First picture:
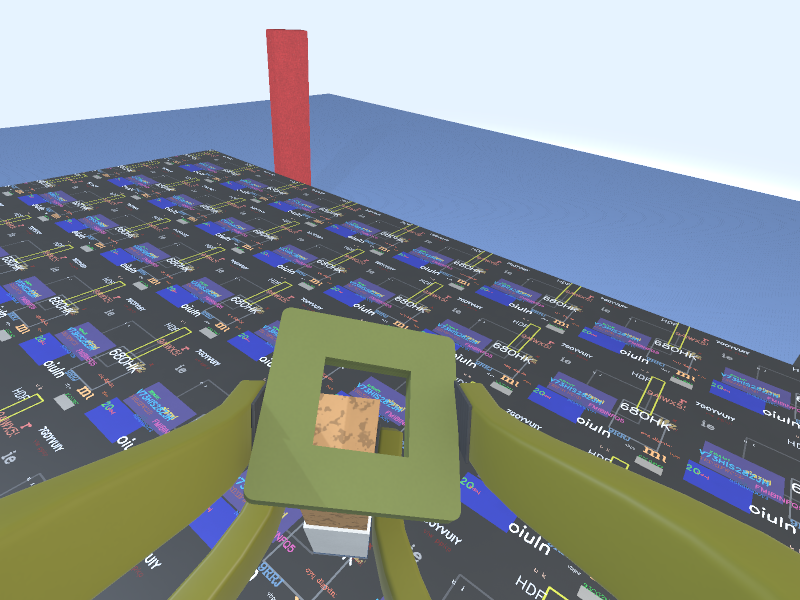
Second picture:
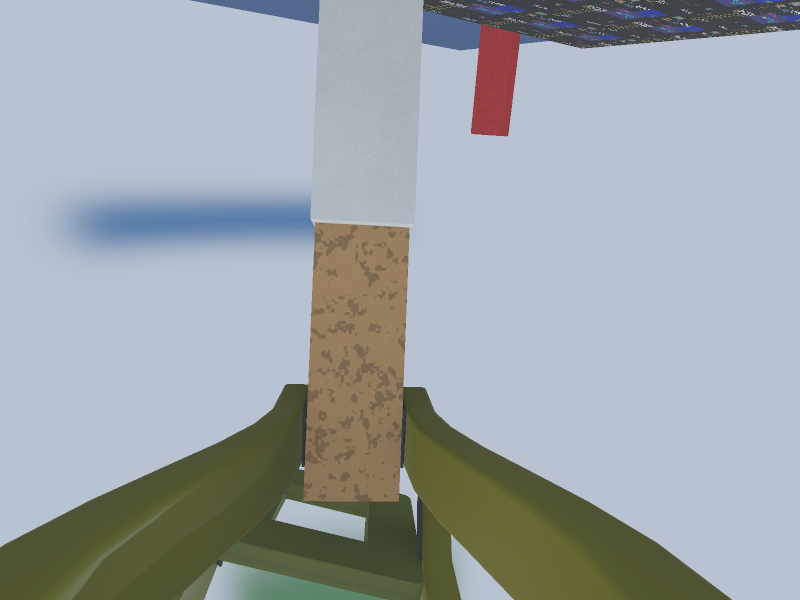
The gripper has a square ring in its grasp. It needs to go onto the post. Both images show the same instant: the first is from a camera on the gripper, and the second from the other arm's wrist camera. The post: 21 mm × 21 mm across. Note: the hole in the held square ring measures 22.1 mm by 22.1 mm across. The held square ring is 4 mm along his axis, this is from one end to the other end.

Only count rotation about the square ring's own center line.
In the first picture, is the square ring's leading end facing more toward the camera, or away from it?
Away
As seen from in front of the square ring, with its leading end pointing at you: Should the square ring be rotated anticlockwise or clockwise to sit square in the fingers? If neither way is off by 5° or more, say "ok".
ok
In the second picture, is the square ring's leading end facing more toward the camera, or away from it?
Toward
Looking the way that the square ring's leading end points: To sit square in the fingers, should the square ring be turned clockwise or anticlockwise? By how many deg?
3° anticlockwise
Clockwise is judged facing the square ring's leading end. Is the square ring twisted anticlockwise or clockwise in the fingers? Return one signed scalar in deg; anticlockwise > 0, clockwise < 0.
3
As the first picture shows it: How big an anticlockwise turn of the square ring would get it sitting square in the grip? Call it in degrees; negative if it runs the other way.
3
